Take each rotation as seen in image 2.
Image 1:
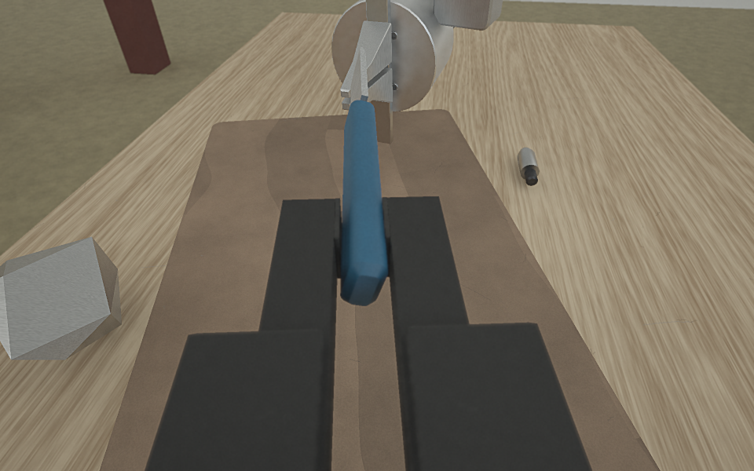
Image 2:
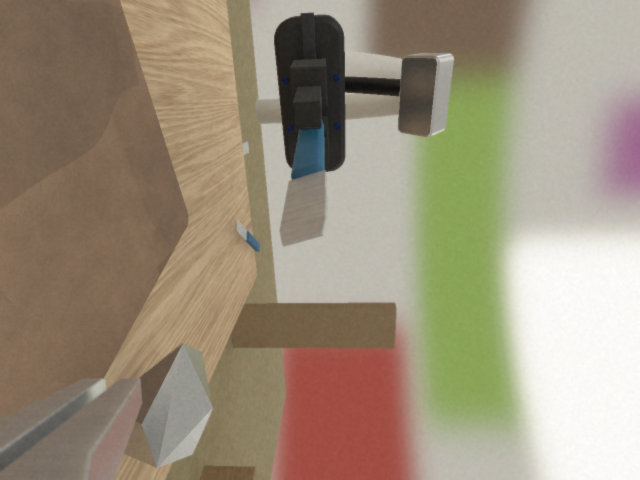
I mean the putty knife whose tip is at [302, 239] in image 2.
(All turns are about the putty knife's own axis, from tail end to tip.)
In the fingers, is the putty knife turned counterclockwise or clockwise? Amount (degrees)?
counterclockwise, 16 degrees

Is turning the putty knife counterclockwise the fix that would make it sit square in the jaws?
no
